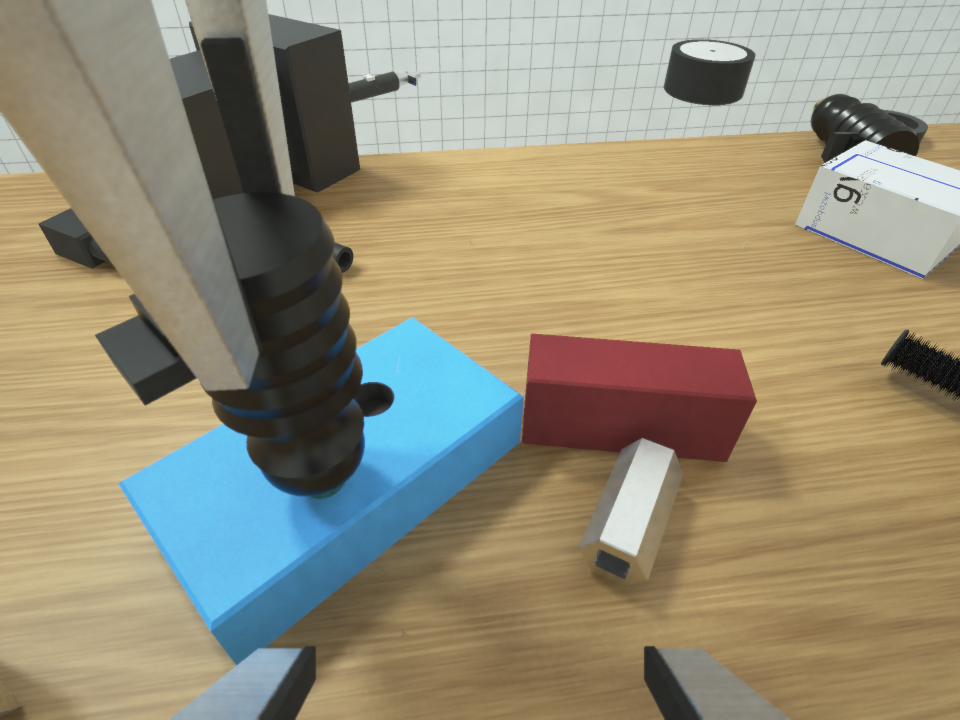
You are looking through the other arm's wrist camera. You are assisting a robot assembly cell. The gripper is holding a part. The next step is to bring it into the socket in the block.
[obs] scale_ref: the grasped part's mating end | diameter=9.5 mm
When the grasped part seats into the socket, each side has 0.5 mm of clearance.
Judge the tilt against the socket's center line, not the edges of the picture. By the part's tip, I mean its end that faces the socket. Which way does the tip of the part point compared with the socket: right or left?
Right
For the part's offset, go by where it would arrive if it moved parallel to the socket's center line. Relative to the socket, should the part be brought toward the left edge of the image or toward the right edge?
It should be brought toward the right edge.
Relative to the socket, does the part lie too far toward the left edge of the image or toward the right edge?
It lies too far toward the left edge.
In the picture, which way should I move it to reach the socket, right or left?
right
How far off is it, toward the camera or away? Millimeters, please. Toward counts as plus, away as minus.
+19 mm
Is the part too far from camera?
No
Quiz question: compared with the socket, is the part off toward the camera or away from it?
Toward it
